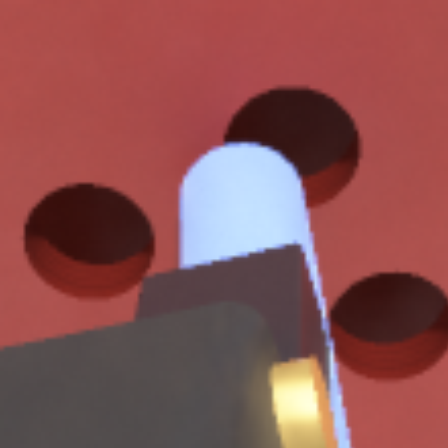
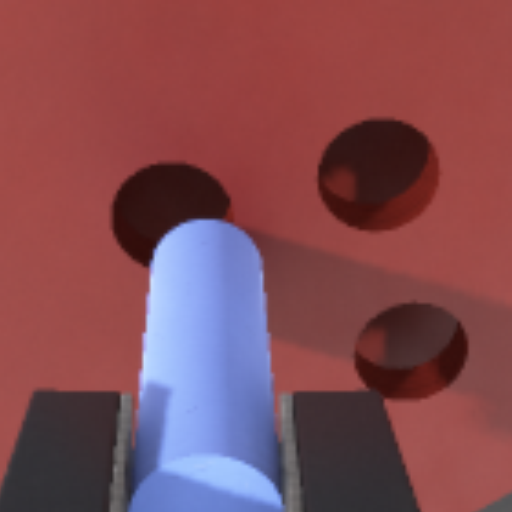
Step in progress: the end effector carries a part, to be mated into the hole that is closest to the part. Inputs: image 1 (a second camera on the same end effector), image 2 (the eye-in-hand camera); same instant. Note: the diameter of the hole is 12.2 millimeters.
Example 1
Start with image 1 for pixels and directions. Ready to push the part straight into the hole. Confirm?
Not yet. Swing the part's back end 3 deg left, pivoting on its leading end. Shift the part 4.4 mm right and 4.7 mm toward the camera. Then guide it straight in.
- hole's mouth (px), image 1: (292, 150)
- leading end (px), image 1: (241, 199)
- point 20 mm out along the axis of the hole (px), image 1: (295, 260)
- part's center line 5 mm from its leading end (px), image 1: (244, 225)
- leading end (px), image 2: (206, 270)
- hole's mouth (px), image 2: (172, 218)
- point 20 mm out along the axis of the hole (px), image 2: (166, 318)
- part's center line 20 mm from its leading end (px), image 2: (206, 363)
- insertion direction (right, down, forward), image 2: [0.00, -0.36, 0.93]
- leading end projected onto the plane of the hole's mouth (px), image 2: (206, 267)
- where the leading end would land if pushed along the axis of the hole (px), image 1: (241, 197)
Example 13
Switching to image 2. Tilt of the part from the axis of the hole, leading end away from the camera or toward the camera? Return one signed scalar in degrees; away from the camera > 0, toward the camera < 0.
+4
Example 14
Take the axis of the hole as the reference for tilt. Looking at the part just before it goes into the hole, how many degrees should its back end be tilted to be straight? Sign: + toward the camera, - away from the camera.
-4°
